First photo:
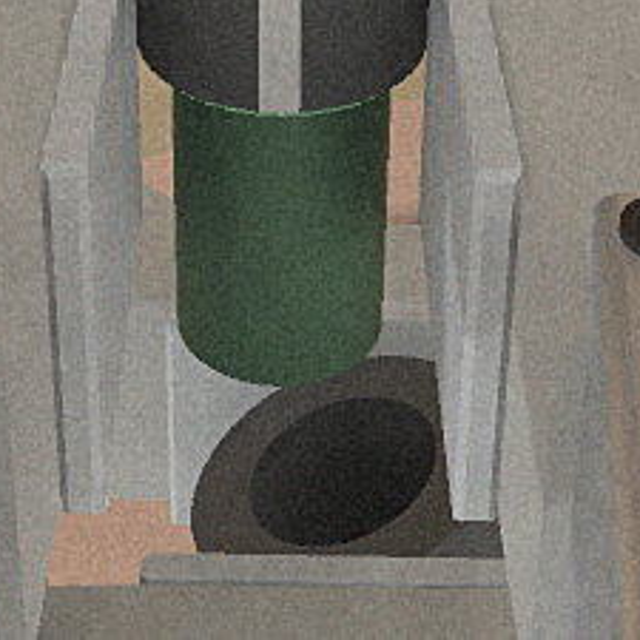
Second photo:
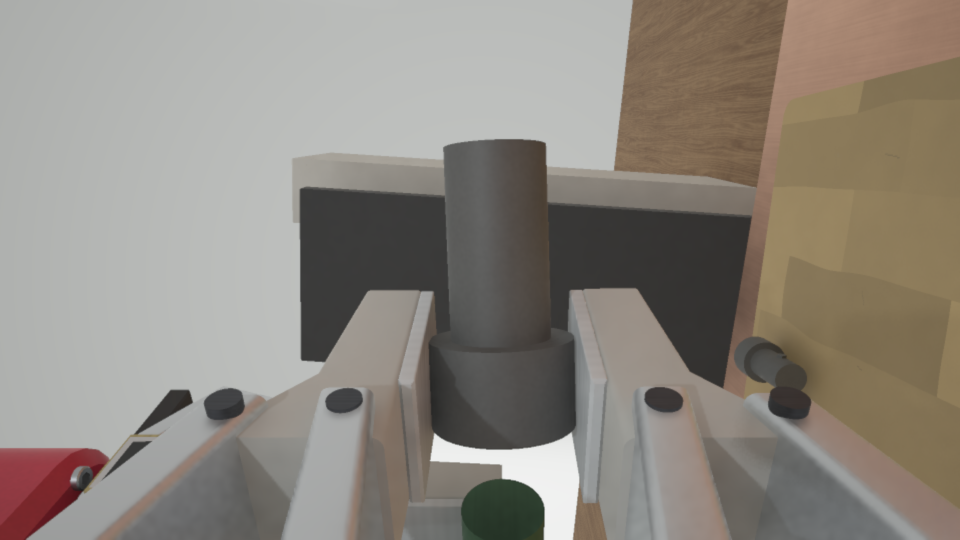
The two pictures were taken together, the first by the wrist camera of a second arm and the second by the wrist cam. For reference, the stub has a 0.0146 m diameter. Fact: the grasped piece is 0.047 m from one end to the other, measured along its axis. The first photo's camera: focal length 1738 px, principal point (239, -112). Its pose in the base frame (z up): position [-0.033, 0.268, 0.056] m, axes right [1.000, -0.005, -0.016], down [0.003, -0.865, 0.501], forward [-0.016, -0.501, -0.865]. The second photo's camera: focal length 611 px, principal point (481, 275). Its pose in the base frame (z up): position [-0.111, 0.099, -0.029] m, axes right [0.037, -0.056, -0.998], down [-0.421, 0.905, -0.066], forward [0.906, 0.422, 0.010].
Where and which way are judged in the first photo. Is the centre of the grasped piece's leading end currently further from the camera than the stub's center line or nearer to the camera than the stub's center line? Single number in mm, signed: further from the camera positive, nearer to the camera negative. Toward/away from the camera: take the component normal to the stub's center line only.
0.4
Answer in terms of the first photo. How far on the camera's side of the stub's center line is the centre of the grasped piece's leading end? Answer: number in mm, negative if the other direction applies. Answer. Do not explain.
-0.4
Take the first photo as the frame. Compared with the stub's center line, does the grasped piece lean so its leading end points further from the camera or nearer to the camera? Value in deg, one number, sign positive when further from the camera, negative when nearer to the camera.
0.9
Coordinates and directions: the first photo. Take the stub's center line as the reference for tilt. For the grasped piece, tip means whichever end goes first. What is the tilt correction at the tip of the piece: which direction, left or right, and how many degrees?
Right, 20.1°
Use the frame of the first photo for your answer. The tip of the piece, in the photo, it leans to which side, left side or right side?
left
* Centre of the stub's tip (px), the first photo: (279, 315)
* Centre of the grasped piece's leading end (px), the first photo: (341, 468)
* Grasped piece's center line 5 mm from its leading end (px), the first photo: (363, 516)
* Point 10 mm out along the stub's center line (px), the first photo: (278, 424)
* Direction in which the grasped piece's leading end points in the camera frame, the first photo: [-0.35, -0.86, -0.38]
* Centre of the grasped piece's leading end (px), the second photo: (503, 424)
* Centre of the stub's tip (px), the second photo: (503, 508)
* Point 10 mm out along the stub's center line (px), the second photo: (502, 463)
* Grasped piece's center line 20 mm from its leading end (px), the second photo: (499, 307)
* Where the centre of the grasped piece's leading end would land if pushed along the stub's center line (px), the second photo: (504, 488)
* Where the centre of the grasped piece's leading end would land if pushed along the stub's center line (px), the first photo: (346, 314)
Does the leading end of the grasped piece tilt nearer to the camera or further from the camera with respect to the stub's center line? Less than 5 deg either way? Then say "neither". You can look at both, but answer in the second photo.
Nearer
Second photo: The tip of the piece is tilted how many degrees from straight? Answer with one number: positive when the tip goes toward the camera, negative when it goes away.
+20.1°
